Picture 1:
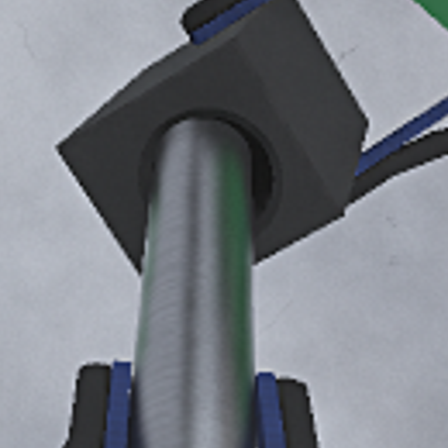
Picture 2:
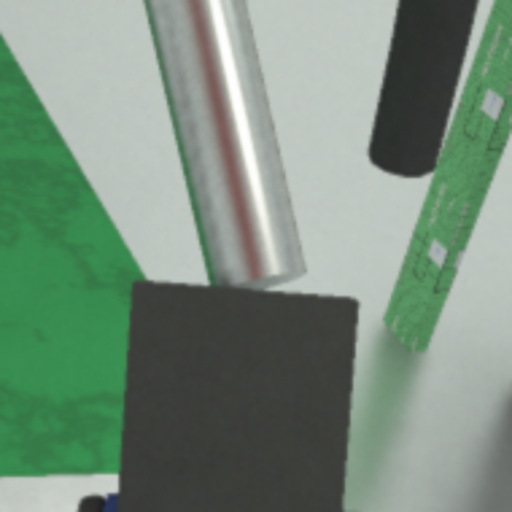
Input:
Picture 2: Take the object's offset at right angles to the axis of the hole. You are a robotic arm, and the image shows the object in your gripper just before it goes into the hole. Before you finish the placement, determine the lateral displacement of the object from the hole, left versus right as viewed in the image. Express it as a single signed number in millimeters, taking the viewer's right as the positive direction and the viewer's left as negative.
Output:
+3.5 mm

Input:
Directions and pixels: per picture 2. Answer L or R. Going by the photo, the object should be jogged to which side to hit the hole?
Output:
L

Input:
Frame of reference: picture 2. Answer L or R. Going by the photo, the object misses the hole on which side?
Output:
R

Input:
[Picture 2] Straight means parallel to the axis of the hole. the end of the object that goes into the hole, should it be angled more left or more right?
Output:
left

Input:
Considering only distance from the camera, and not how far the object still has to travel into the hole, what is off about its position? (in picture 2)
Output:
It is too close to the camera

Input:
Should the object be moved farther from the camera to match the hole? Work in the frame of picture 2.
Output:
Yes

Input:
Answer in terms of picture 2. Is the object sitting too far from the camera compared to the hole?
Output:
No
